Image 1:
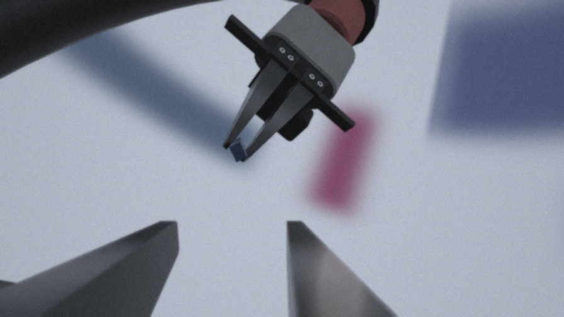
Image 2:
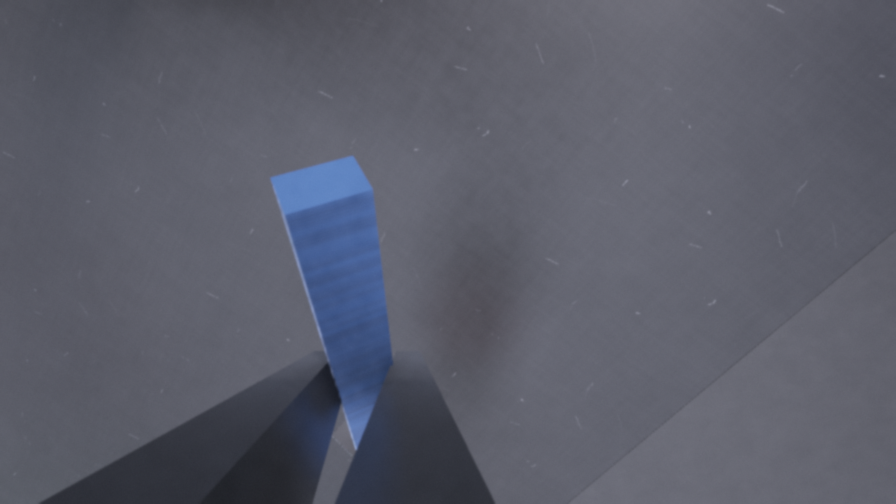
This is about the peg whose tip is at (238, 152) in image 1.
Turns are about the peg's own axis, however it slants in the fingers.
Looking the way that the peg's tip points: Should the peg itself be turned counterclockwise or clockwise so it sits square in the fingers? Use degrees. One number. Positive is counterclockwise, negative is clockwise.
-26

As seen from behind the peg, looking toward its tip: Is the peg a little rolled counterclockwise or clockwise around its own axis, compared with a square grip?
Counterclockwise

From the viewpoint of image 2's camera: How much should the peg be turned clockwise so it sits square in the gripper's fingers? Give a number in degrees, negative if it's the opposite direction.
+26
